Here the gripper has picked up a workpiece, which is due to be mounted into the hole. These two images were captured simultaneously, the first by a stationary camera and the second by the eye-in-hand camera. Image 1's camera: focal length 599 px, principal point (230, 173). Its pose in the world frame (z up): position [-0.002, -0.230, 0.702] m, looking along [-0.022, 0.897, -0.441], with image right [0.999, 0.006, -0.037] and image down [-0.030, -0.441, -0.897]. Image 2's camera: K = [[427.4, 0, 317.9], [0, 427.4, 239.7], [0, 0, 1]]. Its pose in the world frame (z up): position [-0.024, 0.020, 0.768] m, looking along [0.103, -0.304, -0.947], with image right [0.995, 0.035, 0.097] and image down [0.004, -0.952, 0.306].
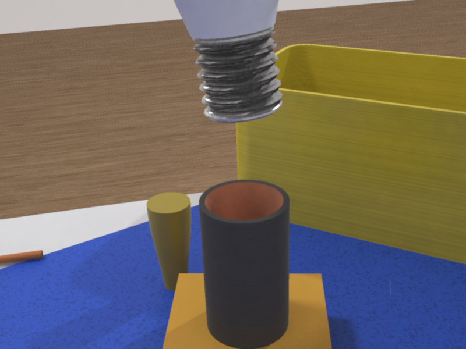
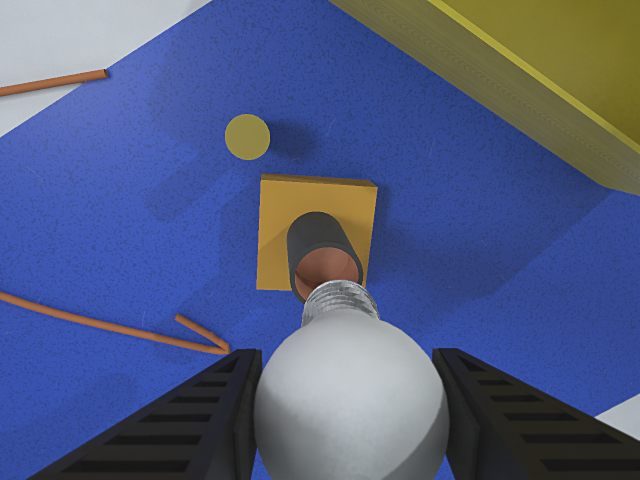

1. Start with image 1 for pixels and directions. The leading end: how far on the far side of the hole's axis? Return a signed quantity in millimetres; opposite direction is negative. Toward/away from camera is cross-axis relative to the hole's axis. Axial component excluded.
1

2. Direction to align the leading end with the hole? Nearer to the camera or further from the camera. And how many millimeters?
Nearer, 1 mm

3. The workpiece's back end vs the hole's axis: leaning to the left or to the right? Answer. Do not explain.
Left

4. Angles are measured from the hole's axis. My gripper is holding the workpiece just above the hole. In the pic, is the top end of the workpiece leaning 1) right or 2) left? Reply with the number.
2

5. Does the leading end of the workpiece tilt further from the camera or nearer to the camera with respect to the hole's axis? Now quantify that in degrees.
Nearer, 3°

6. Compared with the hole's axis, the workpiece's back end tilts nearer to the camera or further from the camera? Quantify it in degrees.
Further, 3°

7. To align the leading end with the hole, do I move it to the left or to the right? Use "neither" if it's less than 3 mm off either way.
neither

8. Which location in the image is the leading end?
(243, 110)

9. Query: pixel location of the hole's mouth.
(244, 200)

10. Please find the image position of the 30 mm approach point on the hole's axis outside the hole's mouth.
(241, 118)

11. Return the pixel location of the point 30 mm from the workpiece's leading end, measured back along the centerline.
(230, 15)

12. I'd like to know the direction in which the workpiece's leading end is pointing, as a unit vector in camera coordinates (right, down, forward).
[0.14, 0.91, 0.39]

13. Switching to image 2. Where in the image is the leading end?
(339, 312)

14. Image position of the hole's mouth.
(326, 277)

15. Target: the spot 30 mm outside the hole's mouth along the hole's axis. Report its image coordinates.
(336, 310)

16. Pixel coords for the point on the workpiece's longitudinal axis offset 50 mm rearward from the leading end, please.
(348, 400)

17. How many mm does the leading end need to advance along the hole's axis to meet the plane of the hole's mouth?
33 mm

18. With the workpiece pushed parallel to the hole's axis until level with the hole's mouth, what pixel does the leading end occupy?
(328, 276)

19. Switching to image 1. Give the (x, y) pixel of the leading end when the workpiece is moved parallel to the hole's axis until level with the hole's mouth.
(246, 199)

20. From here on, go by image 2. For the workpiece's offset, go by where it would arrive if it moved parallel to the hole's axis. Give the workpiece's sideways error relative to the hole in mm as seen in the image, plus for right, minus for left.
+1 mm

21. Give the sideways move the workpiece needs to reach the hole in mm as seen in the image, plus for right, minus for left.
-1 mm
